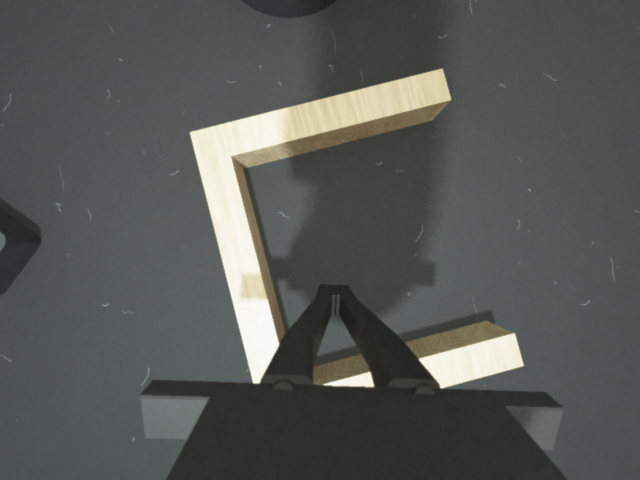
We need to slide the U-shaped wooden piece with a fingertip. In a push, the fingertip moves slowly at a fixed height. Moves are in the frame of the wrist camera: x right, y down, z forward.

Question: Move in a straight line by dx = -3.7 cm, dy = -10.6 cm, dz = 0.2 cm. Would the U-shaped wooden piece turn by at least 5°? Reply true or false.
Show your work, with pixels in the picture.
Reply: The push goes from (333, 293) to (269, 105).
In the picture, it goes mostly up.
The center of mass is at (320, 256).
The push's line passes through the center of mass.
Pushing up, through the center of mass, slides it with almost no turn.
Answer: false

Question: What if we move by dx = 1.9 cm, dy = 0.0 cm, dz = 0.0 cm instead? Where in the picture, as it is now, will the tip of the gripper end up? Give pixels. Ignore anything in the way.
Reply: (368, 293)
